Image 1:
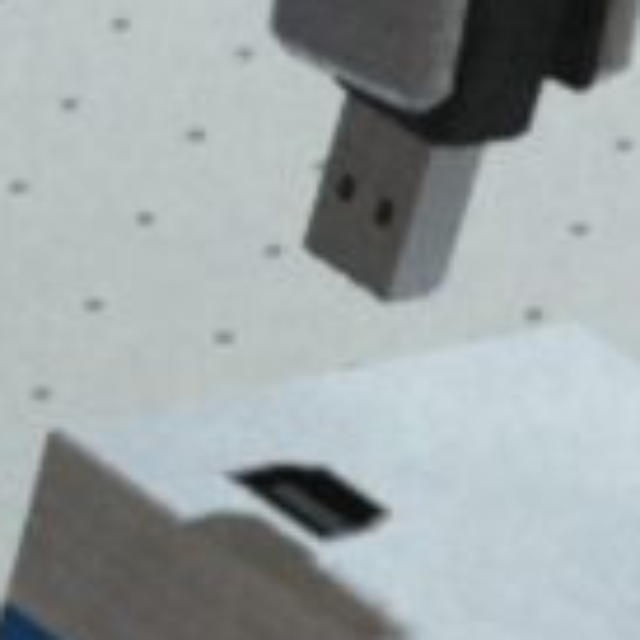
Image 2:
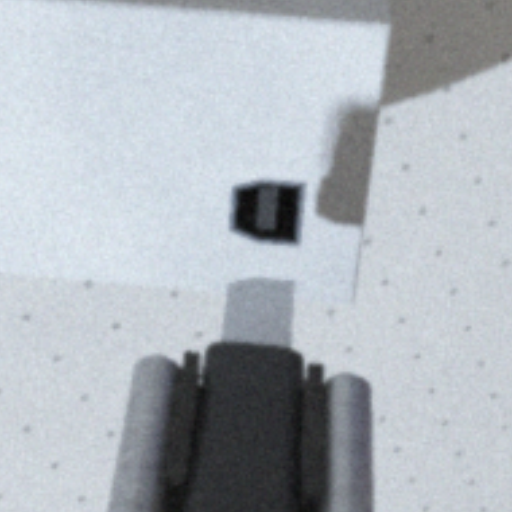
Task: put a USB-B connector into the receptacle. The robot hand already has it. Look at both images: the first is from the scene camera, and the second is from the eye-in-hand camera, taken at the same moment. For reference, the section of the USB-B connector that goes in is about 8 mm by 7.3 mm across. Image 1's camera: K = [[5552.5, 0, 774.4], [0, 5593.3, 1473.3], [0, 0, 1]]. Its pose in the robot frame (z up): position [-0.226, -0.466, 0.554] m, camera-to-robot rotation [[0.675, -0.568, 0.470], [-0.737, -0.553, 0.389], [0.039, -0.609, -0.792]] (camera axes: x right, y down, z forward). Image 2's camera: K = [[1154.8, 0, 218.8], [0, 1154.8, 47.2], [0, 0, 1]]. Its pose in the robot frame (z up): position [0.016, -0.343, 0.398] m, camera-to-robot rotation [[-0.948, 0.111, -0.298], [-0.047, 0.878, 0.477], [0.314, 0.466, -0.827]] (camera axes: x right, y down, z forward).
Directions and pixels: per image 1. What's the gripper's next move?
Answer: It's lined up and straight, so push it straight in.
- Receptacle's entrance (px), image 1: [314, 498]
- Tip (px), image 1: [378, 272]
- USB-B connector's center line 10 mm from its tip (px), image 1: [419, 135]
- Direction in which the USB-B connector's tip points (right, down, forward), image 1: [-0.31, 0.78, 0.54]
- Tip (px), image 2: [259, 304]
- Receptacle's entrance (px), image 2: [266, 211]
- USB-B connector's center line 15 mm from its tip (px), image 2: [250, 403]
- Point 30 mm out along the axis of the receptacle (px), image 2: [252, 387]
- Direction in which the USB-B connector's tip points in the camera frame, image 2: [0.09, -0.47, 0.88]
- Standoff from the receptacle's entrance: 17.2 mm
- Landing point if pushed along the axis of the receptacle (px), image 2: [267, 212]
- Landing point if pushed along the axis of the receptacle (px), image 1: [313, 498]
